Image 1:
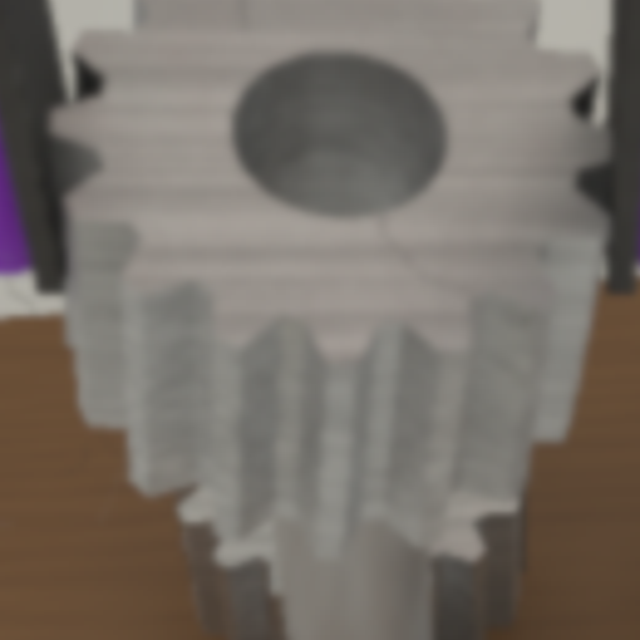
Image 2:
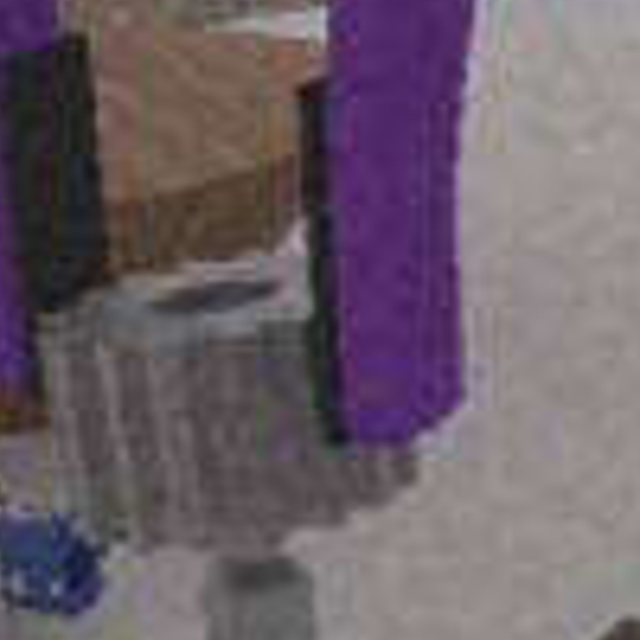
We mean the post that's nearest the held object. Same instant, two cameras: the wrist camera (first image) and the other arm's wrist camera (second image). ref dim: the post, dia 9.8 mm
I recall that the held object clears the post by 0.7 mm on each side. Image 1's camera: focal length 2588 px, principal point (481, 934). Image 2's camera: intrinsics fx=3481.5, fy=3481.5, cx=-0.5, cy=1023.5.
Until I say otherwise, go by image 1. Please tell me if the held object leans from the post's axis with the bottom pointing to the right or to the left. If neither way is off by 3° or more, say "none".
left

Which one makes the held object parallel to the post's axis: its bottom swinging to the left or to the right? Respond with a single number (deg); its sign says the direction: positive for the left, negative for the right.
-5.3

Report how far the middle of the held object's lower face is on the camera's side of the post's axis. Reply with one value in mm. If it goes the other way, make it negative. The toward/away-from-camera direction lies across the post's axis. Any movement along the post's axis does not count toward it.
-1.8

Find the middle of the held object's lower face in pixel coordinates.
(327, 343)

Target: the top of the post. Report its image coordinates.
(344, 426)

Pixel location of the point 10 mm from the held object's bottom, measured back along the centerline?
(334, 224)

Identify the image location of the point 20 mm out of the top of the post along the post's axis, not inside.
(325, 189)

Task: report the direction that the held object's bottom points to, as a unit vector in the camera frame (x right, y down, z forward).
[-0.09, 0.43, 0.90]

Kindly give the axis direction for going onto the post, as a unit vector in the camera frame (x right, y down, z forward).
[0.00, 0.44, 0.90]

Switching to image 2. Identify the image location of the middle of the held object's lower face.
(245, 497)

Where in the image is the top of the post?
(255, 550)

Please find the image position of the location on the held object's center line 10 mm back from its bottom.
(227, 380)

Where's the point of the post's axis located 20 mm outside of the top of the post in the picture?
(237, 318)

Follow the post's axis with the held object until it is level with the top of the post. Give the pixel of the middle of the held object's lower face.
(250, 558)

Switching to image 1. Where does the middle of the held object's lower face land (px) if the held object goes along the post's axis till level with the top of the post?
(331, 401)

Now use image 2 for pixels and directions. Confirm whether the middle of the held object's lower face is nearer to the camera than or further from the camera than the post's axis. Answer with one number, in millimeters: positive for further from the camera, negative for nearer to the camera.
-1.9
